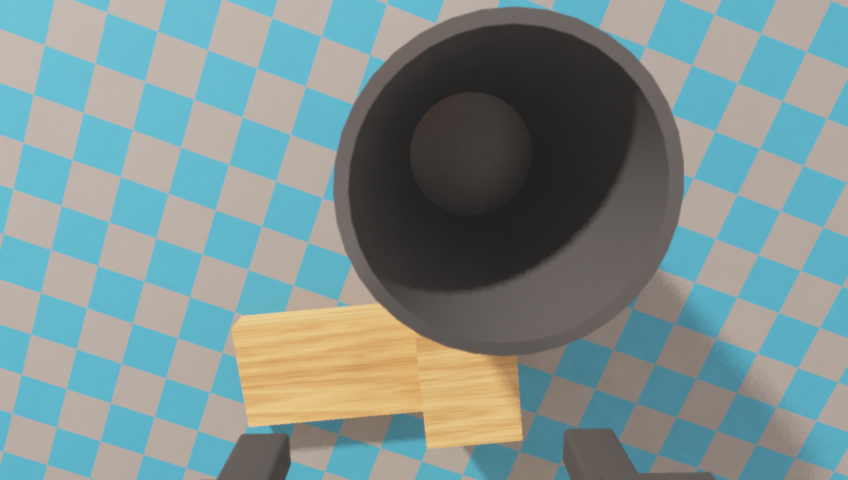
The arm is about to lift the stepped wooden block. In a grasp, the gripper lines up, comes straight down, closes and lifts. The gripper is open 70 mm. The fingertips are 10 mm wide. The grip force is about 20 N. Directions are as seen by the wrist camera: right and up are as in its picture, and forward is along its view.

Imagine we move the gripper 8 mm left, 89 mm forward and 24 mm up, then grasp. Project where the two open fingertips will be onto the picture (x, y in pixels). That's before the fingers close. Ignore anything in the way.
[320, 314] and [491, 311]

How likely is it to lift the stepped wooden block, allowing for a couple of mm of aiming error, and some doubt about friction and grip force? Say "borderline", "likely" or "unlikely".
unlikely

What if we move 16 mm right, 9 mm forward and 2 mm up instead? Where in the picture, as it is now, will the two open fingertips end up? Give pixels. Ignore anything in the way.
[356, 429] and [612, 425]

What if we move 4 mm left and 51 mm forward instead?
[312, 396] and [515, 393]

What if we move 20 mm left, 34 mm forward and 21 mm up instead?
[250, 344] and [473, 340]

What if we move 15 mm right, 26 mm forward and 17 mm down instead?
[359, 473] and [591, 470]

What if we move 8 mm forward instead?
[297, 438] and [555, 435]
